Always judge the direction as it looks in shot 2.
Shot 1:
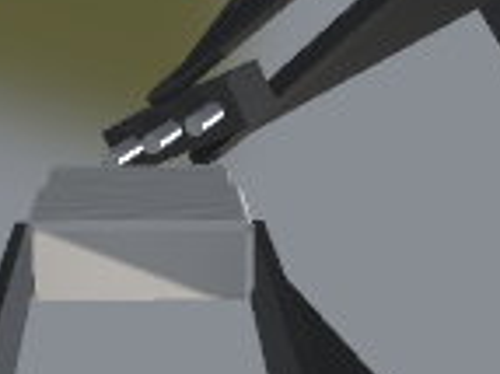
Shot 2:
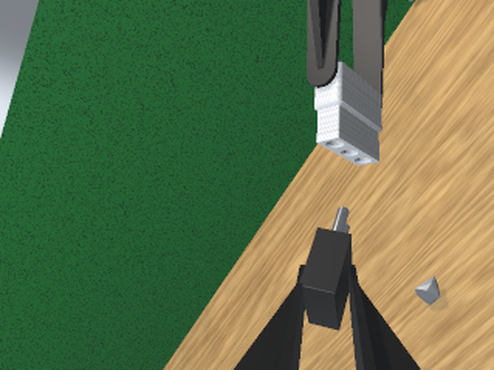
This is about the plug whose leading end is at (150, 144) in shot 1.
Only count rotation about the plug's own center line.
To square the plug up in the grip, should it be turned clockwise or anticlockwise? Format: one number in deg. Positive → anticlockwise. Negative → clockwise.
-4
